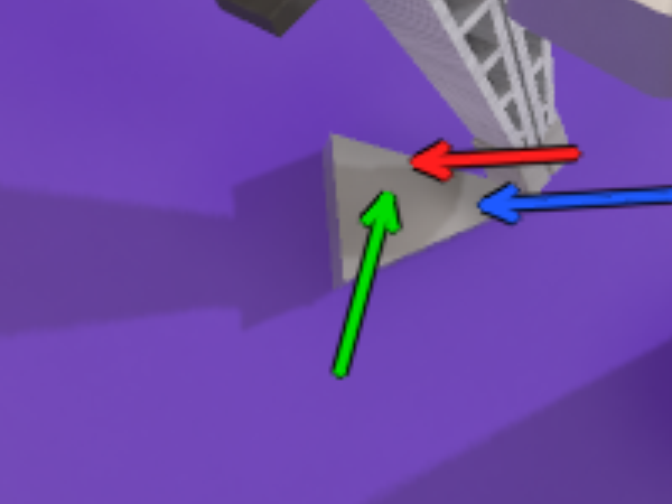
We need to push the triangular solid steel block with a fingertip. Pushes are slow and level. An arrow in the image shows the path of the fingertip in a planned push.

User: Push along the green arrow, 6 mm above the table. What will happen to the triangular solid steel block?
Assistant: It slides, and turns clockwise by about 45° (seen from above).
